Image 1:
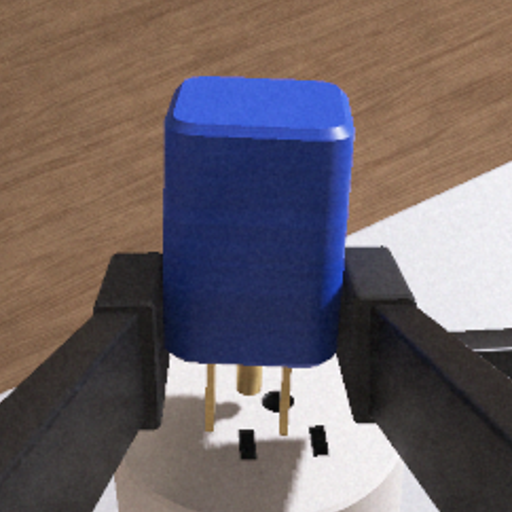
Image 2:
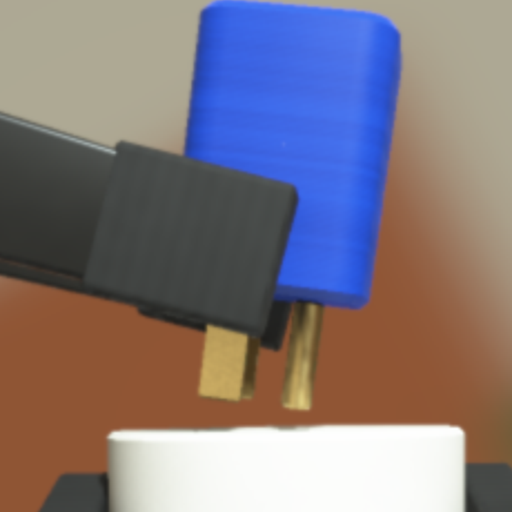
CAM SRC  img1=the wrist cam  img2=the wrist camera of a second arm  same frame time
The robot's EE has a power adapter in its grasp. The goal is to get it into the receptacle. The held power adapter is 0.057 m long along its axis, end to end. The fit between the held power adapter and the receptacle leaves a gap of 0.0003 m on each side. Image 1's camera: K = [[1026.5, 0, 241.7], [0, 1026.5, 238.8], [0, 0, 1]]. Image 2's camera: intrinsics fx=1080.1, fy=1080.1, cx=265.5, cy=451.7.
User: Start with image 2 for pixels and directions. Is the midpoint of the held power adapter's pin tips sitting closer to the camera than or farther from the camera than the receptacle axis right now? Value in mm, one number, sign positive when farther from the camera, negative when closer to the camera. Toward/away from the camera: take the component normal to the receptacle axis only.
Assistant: 6
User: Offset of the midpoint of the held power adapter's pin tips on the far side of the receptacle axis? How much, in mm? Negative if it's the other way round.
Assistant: 6
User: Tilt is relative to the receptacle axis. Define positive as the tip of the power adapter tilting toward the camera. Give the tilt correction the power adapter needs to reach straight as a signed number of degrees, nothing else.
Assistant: 4
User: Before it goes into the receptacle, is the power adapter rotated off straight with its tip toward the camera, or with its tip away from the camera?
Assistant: It's rotated with its tip away from the camera.
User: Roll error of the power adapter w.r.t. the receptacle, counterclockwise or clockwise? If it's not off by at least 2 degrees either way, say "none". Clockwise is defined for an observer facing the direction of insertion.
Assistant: Clockwise
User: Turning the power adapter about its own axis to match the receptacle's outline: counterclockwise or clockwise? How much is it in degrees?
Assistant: Counterclockwise, 5 degrees
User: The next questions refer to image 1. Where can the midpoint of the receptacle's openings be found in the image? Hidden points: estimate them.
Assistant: (280, 422)
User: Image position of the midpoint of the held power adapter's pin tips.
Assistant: (247, 408)
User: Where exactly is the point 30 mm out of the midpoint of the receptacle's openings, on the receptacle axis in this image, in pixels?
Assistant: (280, 287)
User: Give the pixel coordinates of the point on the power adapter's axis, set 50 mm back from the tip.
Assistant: (258, 141)
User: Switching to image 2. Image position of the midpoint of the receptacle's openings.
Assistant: (259, 430)
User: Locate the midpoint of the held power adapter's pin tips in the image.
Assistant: (258, 402)
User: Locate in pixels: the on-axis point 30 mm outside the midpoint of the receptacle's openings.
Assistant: (256, 231)
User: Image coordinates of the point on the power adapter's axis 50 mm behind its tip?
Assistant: (300, 78)
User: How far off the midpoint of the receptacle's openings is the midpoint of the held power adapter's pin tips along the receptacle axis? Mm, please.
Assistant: 4 mm
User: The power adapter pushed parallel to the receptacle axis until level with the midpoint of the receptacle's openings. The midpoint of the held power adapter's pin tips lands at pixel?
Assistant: (259, 429)
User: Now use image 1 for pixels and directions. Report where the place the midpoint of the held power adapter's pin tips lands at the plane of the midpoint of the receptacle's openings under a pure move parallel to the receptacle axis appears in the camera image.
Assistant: (247, 426)
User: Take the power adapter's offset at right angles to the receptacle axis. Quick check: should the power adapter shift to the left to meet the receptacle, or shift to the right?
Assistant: It should shift to the right.
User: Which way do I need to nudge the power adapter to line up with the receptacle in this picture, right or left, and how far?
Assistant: Right, 6 mm
